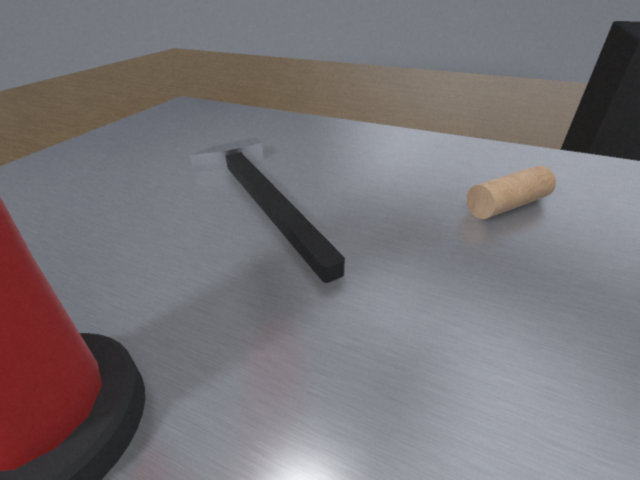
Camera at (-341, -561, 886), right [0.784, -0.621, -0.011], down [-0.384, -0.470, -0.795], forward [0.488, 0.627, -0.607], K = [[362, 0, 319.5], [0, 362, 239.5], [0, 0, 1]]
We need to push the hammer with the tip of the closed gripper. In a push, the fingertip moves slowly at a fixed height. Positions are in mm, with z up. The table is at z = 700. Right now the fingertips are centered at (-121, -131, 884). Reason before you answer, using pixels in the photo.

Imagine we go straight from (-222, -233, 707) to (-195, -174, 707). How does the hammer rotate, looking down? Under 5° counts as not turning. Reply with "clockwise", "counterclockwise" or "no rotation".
Center of mass: (238, 160)
Path: (214, 184) to (213, 158)
Looking along the push, its line passes 28 mm left of the center of mass.
Pushing on the left turns it clockwise.
Answer: clockwise
